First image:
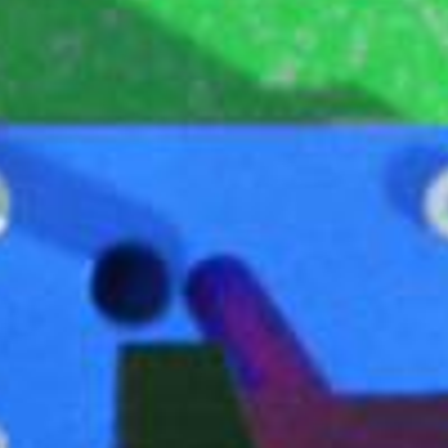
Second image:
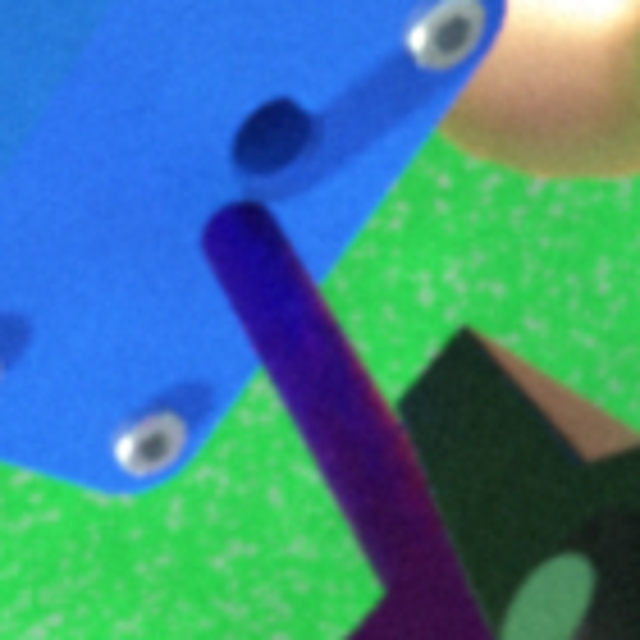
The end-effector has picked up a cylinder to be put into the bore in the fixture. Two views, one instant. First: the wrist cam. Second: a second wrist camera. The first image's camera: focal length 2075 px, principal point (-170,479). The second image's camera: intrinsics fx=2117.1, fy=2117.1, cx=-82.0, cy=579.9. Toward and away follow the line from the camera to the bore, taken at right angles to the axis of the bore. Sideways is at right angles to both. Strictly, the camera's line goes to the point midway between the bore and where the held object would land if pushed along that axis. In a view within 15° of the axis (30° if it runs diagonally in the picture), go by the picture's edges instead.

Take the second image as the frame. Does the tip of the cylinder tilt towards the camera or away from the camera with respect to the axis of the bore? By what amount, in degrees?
12° away
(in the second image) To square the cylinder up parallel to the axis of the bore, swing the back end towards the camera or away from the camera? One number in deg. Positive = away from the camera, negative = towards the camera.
12
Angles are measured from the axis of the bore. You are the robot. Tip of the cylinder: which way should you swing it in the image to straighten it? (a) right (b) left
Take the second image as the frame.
b
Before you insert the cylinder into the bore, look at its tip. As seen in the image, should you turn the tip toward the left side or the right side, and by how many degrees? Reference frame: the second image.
The left side, 7 degrees
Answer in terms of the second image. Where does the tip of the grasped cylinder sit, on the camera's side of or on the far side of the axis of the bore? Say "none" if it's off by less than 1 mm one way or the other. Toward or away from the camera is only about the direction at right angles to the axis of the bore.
far side
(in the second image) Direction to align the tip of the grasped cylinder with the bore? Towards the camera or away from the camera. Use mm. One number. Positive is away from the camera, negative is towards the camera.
-1
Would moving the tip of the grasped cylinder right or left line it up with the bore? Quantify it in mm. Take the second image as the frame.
6 mm right
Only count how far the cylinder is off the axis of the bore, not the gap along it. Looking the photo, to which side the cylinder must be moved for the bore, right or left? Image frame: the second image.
Right
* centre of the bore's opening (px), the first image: (130,285)
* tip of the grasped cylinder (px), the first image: (220,290)
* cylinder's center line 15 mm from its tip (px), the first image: (260,356)
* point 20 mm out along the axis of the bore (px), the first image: (156,301)
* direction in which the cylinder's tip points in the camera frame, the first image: [0.00, -0.37, 0.93]
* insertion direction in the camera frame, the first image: [0.06, -0.14, 0.99]
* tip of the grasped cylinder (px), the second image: (239,236)
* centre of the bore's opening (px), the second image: (276,141)
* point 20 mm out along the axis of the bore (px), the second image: (439,303)
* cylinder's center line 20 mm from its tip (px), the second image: (331,398)
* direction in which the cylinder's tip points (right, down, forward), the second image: [-0.16, -0.61, 0.78]
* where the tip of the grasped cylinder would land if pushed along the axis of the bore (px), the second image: (221,216)
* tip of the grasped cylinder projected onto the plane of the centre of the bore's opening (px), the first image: (215,288)
